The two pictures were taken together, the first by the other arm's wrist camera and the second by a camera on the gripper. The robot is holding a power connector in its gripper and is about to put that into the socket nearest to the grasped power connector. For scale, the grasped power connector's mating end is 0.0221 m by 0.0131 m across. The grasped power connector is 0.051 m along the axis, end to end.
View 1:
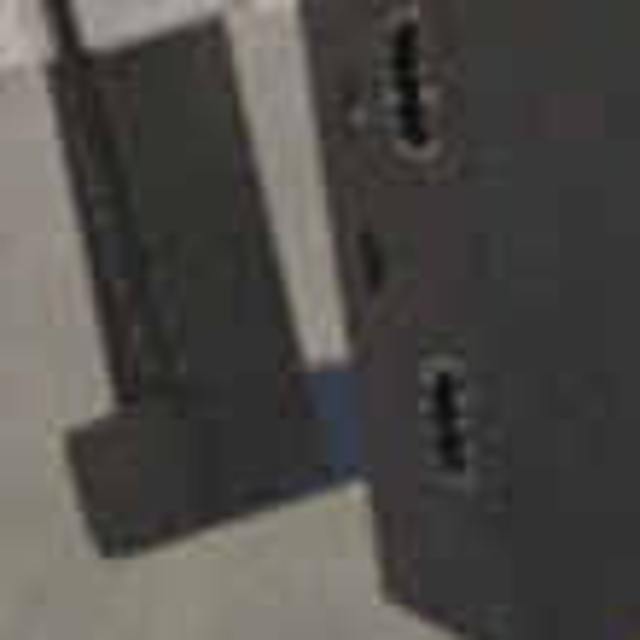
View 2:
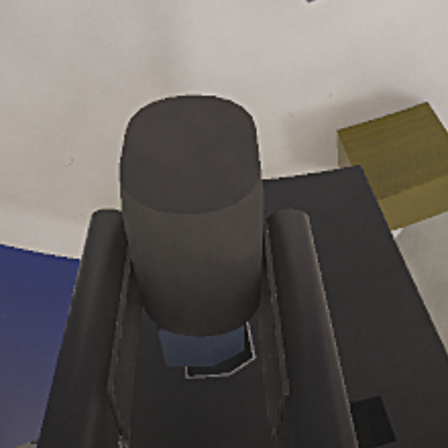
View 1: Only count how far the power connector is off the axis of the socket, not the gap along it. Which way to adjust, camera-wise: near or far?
Far.
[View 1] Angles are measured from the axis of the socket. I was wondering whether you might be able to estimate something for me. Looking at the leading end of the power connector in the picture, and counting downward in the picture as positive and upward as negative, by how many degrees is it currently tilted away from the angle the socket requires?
-4°
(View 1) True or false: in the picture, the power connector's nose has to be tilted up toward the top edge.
False
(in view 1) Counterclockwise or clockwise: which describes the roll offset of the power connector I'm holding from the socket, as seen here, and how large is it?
Clockwise, 6°.
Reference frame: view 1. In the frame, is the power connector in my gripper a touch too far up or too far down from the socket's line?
up
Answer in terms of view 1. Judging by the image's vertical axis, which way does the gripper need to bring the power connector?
Down
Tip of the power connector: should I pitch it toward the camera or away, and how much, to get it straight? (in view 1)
Toward, 2°
